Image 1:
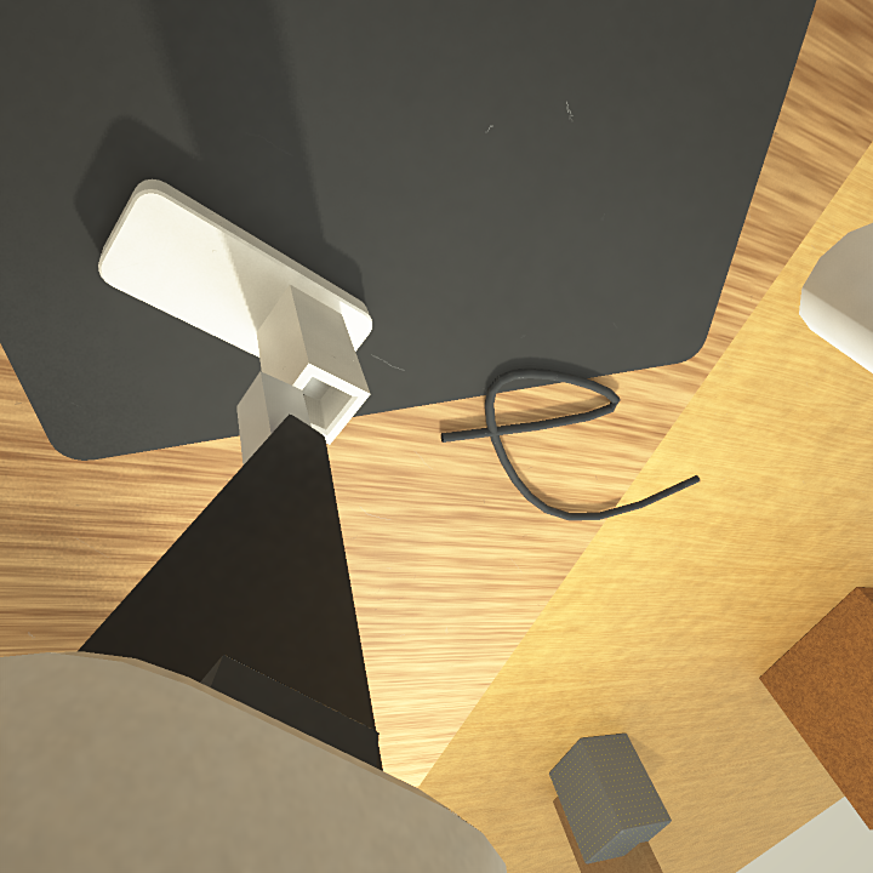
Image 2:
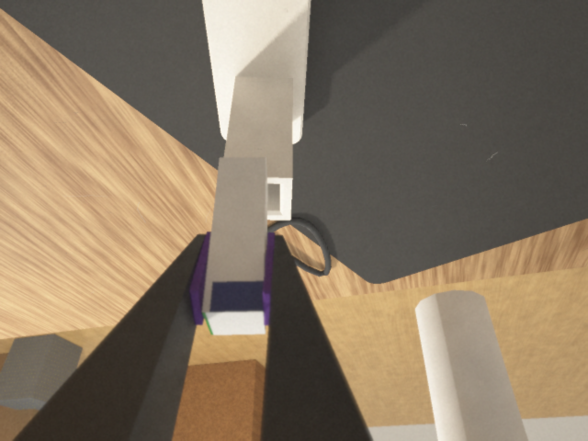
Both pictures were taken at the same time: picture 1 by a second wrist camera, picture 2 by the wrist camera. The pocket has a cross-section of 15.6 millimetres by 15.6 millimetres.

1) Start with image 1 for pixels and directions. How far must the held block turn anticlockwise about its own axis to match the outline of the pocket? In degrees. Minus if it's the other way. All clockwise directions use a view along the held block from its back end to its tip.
-1.0

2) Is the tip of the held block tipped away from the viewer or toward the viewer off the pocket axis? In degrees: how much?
away, 1.1°

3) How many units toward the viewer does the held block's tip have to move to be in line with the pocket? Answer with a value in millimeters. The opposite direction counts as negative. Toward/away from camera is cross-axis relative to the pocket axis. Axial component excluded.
-8.1

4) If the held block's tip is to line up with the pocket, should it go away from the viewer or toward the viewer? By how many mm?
away, 8.1 mm

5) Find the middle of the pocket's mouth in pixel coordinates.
(319, 406)

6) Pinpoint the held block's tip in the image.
(269, 398)

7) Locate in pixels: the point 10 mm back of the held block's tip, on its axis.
(272, 416)

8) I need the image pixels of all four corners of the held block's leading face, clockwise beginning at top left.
(260, 371), (301, 389), (278, 423), (236, 406)

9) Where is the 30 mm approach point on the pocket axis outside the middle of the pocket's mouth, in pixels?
(334, 466)

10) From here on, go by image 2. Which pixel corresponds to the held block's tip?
(244, 173)

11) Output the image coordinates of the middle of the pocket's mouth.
(258, 199)

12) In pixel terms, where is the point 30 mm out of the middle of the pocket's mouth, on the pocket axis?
(252, 274)

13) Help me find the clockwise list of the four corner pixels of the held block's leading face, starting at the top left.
(219, 157), (266, 157), (267, 187), (224, 187)

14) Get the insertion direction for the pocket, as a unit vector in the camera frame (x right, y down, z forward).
[0.00, -0.80, 0.60]

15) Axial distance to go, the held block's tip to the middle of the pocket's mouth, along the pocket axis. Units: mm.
2.4 mm

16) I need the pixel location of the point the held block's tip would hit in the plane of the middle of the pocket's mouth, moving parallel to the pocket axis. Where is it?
(245, 167)

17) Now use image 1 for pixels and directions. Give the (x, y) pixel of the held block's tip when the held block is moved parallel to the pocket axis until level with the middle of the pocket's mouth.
(268, 393)
